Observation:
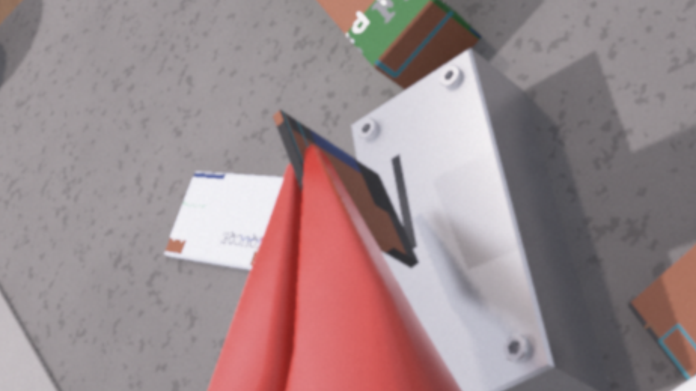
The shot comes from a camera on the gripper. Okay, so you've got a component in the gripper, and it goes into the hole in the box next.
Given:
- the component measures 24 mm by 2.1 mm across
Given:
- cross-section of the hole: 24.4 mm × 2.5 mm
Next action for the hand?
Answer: Tilt the component's rear end 4 degrees away from the viewer, pivoting on its leading end. Turn it 11 degrees clockwise, as seen from its rear end. Shift the component 4 mm toward the top of the picture and 10 mm away from the viewer. Then push it straight in.
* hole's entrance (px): (403, 201)
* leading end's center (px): (395, 220)
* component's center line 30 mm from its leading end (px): (299, 161)
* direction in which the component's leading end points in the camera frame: [0.63, 0.41, 0.66]
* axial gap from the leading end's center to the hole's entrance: 9 mm
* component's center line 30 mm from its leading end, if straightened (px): (292, 159)
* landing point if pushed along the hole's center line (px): (421, 236)
